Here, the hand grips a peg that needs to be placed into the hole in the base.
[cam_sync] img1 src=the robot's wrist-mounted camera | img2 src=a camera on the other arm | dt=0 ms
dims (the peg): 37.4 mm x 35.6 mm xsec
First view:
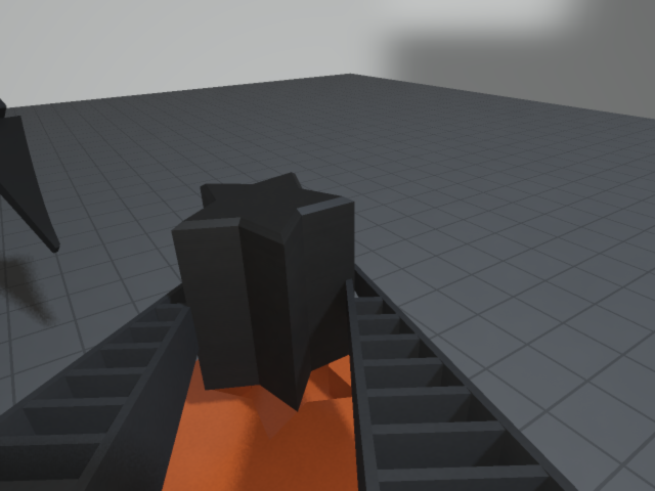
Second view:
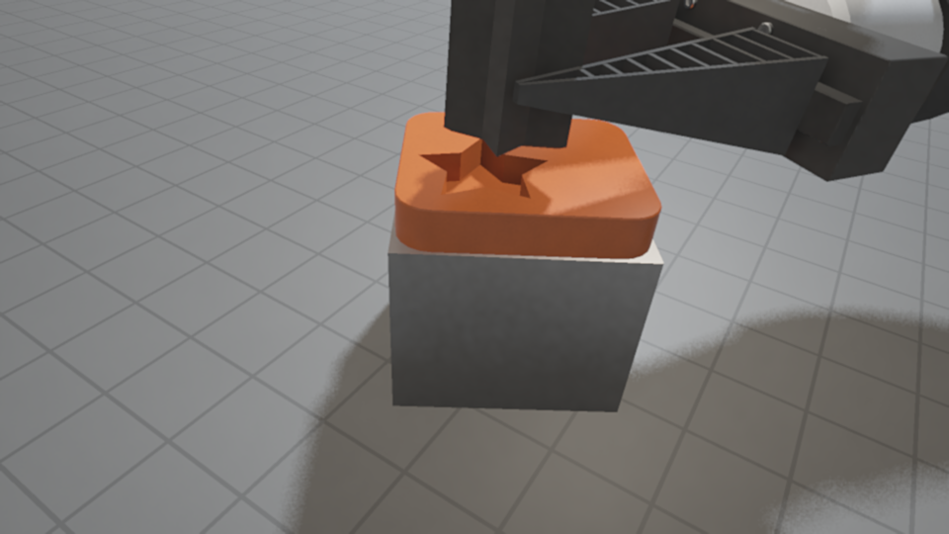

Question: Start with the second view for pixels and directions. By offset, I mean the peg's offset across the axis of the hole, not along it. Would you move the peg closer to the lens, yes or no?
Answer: Yes
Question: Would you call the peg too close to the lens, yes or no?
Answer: No
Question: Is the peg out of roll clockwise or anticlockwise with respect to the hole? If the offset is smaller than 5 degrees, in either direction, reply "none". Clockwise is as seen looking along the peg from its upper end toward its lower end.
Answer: anticlockwise
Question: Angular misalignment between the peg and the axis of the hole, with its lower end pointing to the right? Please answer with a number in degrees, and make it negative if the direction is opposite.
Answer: -1
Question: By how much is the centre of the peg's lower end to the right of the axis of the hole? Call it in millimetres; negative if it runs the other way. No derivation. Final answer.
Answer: 6.1
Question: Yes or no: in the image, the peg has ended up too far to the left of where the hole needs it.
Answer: No
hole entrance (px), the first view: (285, 373)
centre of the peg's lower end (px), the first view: (277, 358)
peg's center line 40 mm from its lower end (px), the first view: (263, 216)
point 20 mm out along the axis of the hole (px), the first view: (280, 314)
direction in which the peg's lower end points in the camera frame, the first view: [0.03, 0.88, 0.47]
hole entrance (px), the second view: (484, 167)
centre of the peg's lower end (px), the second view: (506, 132)
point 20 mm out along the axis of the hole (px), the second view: (488, 106)
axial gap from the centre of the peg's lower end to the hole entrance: 11.2 mm
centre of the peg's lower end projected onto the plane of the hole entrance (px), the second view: (503, 165)
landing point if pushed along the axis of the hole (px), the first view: (280, 390)
